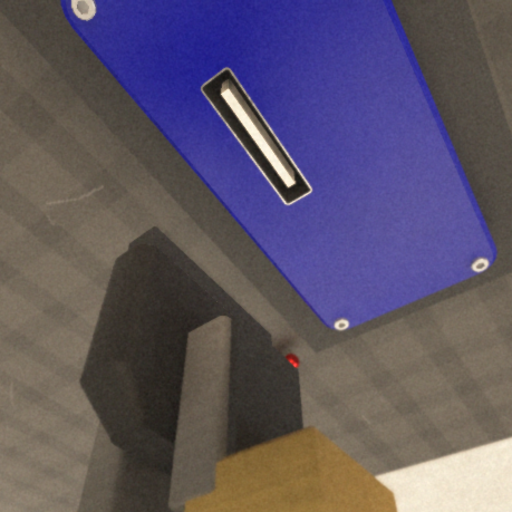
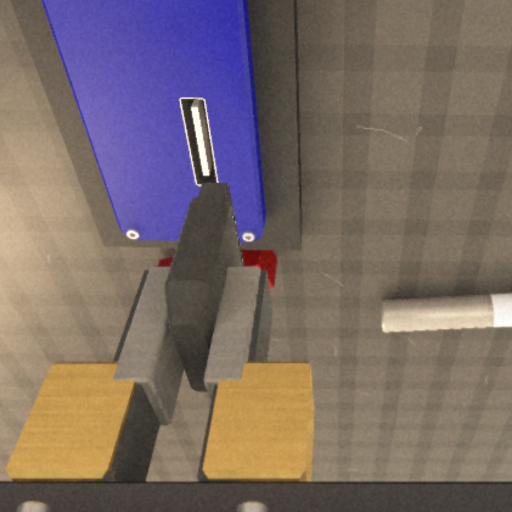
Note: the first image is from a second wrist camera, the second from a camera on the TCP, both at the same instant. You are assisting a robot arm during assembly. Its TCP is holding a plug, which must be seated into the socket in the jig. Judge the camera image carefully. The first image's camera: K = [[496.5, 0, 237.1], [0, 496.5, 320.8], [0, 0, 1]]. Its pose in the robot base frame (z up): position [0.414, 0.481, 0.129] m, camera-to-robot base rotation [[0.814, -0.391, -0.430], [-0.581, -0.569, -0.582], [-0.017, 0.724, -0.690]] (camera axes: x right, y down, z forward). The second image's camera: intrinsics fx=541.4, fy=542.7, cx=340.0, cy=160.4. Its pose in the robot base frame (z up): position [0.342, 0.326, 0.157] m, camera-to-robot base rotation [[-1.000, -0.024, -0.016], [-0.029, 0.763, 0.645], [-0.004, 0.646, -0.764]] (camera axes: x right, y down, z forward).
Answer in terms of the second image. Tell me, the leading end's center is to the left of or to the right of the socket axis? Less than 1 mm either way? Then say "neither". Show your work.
Leading end at (225, 231), socket at (200, 144)
Gap along the axis ≈ 39.1 mm
Pushed straight in, it lands at (245, 139)
Its miss has a component of 42.7 px to the right
Scale that way ≈ 3.2 px/mm
Offset = 42.7 / 3.2 = 13.3 mm
Answer: Right
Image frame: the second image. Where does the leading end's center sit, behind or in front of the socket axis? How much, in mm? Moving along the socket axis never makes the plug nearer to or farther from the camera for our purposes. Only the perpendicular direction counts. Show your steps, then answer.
The second image: leading end at (225, 231), socket at (200, 144)
The first image: leading end at (206, 293), socket at (260, 143)
Let g be the gap along the axis, d the offset away from the second image's camera, and s the offset to the right in the second image
s ≈ 13.3 mm
In the second image it looks 19.7 mm out along the axis: 0.65 g + 0.76 d - 0.04 s = 19.7
In the first image it looks 26.6 mm out along the axis: 0.45 g - 0.87 d + 0.22 s = 26.6
Solving: g = 39.2 mm, d = -6.9 mm
Answer: In front, 6.9 mm
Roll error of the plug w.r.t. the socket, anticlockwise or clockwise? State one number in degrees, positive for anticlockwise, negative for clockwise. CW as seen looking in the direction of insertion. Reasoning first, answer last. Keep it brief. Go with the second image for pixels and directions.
Across its leading end, its midline runs from (213, 231) to (238, 231)
Matched to the socket, that would run from (212, 230) to (238, 231)
So it's rolled about 2° anticlockwise
Answer: +2
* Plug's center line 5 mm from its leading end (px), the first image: (205, 311)
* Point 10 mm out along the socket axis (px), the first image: (261, 165)
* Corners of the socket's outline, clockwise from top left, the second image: (180, 98), (203, 99), (217, 185), (197, 184)
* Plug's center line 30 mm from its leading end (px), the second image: (202, 332)
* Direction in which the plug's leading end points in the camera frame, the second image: [0.00, -0.65, 0.76]
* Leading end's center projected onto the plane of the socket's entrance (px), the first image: (216, 184)
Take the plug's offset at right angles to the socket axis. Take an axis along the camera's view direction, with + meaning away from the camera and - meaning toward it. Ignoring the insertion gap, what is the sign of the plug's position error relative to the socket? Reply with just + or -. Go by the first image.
+
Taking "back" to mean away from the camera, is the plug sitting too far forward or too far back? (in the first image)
too far back
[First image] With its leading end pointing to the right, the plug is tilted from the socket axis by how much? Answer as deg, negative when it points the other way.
0
